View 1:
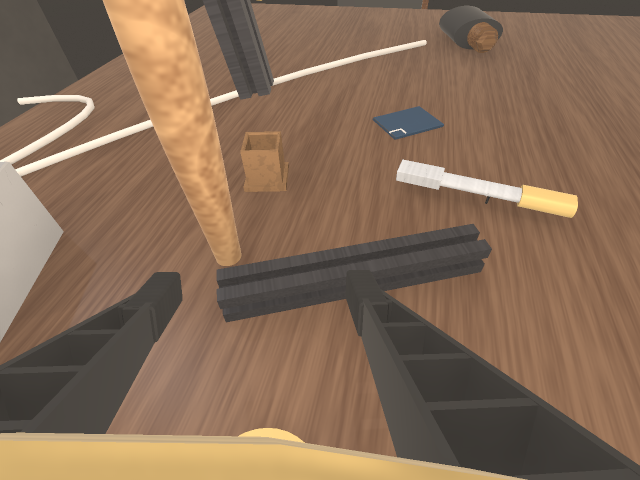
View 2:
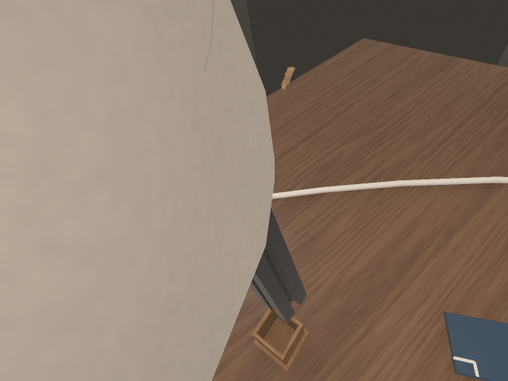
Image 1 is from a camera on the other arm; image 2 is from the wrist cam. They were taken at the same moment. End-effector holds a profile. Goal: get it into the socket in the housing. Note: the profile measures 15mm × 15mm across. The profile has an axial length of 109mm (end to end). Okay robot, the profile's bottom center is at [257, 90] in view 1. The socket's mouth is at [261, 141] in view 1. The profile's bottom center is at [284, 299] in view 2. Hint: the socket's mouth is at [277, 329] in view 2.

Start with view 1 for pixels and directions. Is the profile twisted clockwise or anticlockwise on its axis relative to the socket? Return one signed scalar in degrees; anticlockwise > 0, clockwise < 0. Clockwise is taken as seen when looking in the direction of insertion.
-3

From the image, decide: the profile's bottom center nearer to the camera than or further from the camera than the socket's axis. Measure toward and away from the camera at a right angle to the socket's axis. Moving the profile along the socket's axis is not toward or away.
Further

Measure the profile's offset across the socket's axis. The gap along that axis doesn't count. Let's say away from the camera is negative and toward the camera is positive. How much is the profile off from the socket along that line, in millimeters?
-9.5 mm

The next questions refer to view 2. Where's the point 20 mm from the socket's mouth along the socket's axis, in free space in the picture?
[272, 319]

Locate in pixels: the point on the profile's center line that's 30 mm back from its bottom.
[266, 267]

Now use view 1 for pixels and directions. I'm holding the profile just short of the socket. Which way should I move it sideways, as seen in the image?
Left.

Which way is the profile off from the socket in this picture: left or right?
right

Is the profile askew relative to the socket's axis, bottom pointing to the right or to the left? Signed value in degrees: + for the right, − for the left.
10

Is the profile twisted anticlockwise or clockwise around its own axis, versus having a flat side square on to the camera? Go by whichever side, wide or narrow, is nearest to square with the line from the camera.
Clockwise

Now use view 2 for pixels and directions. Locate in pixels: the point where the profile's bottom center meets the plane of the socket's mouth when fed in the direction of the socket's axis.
[288, 312]

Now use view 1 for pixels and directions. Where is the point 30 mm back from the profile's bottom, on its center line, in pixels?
[234, 23]

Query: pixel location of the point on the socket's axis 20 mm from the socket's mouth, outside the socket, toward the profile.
[255, 104]

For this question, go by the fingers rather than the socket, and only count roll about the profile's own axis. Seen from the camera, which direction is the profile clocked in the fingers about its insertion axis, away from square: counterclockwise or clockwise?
clockwise

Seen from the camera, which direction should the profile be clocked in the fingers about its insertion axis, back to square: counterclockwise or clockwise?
counterclockwise

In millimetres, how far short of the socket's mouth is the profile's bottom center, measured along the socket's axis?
22.6 mm

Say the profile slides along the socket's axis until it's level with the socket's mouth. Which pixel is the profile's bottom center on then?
[264, 131]

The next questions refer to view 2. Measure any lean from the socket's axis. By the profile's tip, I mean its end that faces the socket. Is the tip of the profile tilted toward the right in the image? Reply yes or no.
yes
